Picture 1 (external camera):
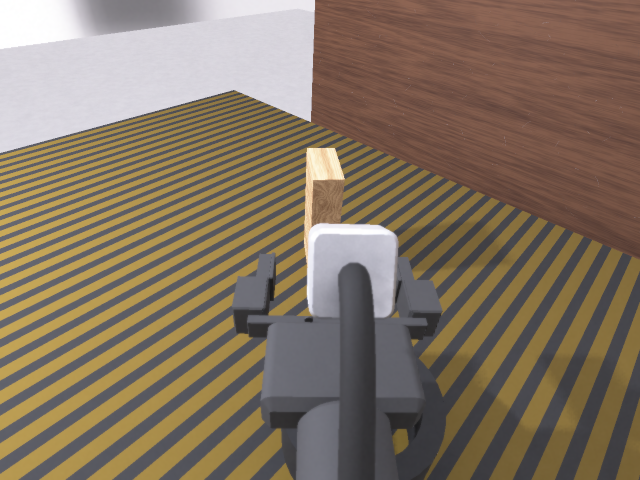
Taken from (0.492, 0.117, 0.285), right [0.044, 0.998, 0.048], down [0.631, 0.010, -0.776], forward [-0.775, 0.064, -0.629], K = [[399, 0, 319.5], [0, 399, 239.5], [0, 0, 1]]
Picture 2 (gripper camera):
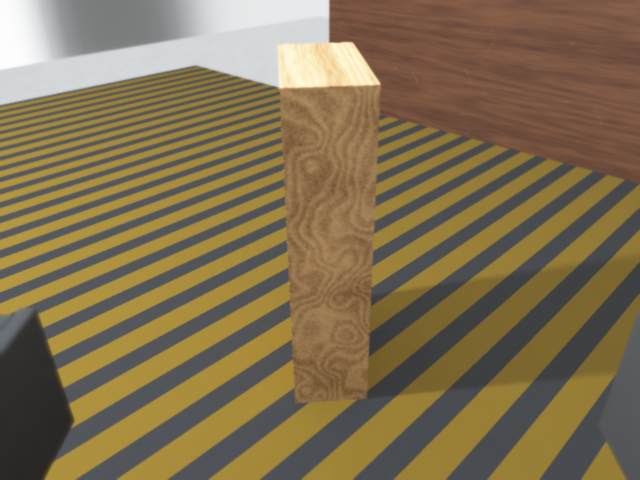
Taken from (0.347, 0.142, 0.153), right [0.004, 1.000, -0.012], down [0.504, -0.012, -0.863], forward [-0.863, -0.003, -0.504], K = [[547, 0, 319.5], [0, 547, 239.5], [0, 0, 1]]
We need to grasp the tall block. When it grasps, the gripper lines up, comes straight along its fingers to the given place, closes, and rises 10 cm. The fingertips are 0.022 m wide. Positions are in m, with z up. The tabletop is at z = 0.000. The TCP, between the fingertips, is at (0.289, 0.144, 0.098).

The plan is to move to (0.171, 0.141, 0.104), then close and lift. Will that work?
Yes

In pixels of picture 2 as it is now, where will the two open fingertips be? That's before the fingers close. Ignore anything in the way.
(193, 95) and (438, 94)

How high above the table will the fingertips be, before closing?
0.104 m
